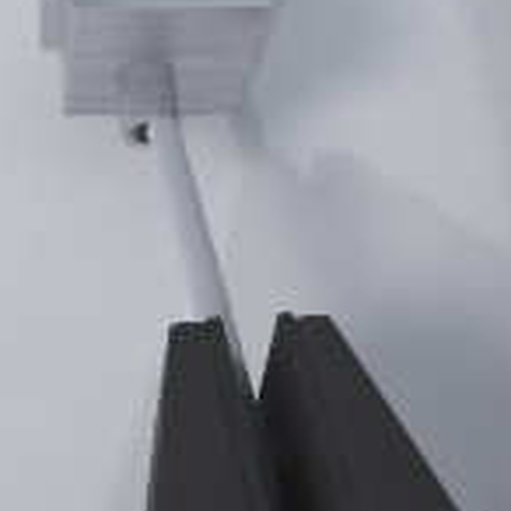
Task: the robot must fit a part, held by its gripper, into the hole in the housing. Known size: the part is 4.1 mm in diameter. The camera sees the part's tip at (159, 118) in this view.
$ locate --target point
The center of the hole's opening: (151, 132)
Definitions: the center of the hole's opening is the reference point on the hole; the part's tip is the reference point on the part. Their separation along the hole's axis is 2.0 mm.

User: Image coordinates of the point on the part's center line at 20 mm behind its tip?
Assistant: (199, 262)
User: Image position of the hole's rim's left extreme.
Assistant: (131, 134)
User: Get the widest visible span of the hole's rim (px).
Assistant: 41 px
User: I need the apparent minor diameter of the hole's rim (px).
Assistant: 22 px
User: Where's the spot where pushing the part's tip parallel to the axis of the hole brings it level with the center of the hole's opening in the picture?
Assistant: (158, 104)
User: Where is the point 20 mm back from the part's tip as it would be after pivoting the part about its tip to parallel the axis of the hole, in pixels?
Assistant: (176, 264)
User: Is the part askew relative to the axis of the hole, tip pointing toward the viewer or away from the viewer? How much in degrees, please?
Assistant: Toward, 2°
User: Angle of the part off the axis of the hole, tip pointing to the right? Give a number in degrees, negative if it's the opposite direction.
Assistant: -8
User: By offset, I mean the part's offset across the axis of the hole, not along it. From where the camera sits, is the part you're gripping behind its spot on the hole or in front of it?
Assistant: In front
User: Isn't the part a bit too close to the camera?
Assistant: Yes
